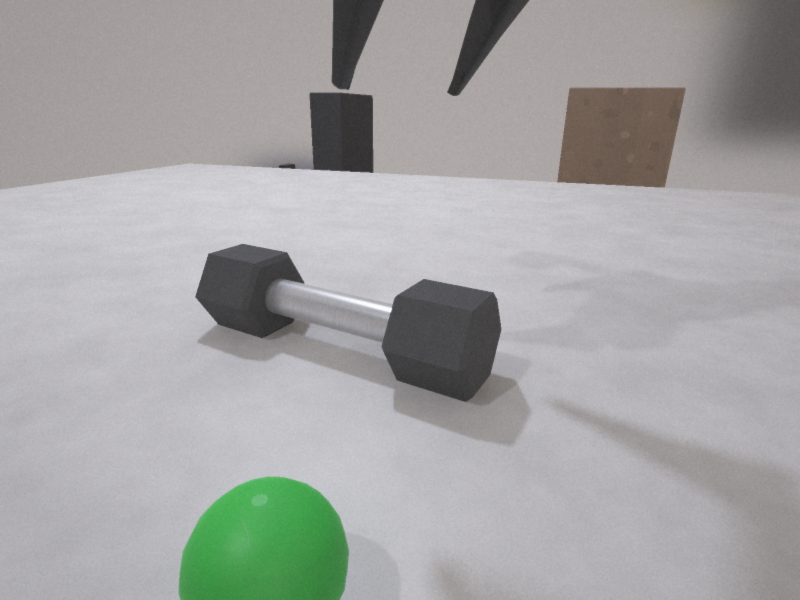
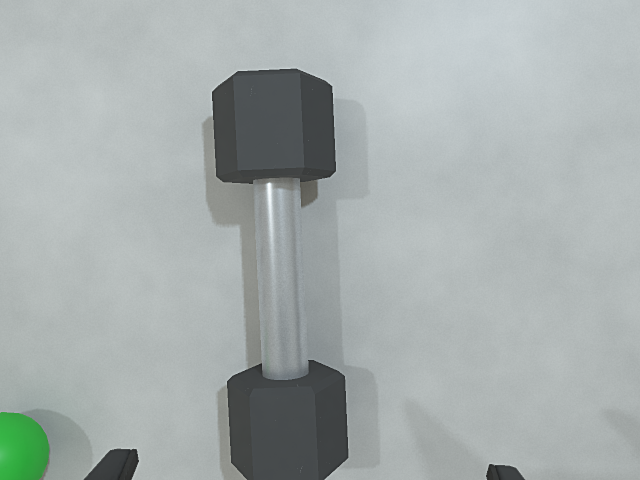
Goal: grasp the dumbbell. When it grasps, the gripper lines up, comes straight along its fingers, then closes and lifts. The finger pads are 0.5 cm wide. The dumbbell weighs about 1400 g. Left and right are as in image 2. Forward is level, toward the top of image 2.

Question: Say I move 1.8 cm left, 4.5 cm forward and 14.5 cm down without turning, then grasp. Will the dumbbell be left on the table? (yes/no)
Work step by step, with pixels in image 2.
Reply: Open fingertips: [196, 255] and [371, 263]
Their height above the table: 0.9 cm
Way in: clear.
The fingers overlap it by 3.3 cm from their tips.
Width at the pads: 2.2 cm
Once gripped, the pads press on it about 10° from head-on.
Weight: about 1400 g
Center of mass: [281, 277]
The pads can hold that.
Answer: no

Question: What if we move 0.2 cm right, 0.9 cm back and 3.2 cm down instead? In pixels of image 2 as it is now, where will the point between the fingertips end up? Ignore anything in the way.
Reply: [320, 443]

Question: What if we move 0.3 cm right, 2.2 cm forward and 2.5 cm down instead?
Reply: [323, 359]

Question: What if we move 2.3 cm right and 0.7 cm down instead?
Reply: [394, 451]
